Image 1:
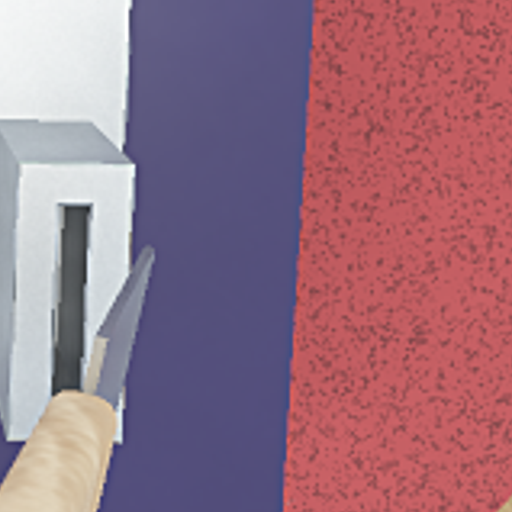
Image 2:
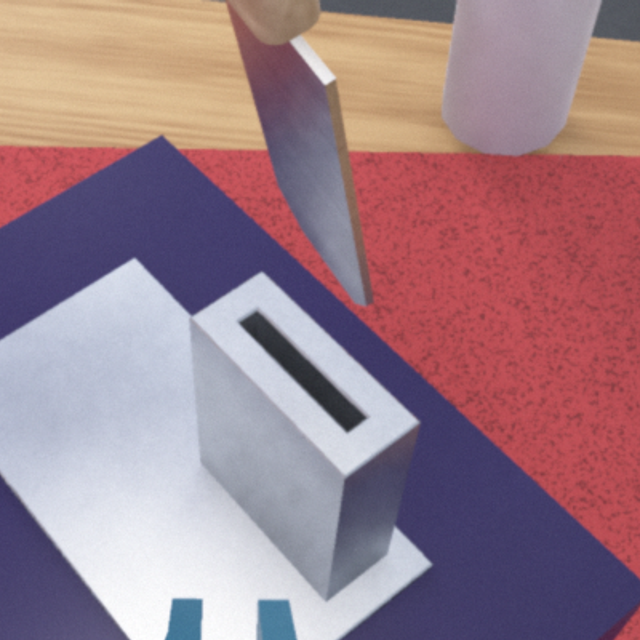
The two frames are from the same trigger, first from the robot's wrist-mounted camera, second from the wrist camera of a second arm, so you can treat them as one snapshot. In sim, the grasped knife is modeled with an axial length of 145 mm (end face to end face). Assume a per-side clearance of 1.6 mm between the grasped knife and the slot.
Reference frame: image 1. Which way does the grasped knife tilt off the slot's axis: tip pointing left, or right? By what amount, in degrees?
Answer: 14° right
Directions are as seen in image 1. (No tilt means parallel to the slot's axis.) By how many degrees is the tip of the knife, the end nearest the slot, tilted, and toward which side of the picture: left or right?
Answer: 14° to the right
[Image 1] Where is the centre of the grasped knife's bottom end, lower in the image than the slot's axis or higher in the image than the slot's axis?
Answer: higher
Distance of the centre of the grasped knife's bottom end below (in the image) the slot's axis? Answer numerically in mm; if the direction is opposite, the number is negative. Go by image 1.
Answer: -1.3
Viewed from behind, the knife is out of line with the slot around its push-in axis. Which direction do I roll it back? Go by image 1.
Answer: Counterclockwise
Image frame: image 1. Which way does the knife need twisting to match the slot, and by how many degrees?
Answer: Counterclockwise, 10°
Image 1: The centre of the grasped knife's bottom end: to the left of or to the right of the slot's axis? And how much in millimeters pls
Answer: 6.7 mm right
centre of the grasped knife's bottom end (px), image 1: [133, 328]
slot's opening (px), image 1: [70, 304]
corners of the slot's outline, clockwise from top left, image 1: [59, 205], [90, 206], [81, 401], [51, 401]
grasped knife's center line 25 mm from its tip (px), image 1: [113, 370]
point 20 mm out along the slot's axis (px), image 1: [85, 333]
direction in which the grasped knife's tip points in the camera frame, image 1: [0.20, -0.17, 0.96]
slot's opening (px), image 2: [300, 367]
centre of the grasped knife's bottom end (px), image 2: [330, 265]
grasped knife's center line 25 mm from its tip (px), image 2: [311, 185]
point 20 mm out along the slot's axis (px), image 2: [305, 302]
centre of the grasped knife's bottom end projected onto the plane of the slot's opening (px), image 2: [322, 343]
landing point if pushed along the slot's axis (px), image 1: [113, 296]
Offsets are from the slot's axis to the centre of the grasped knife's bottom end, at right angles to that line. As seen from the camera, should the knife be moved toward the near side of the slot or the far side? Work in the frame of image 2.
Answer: near
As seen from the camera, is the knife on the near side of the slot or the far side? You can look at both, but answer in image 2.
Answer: far
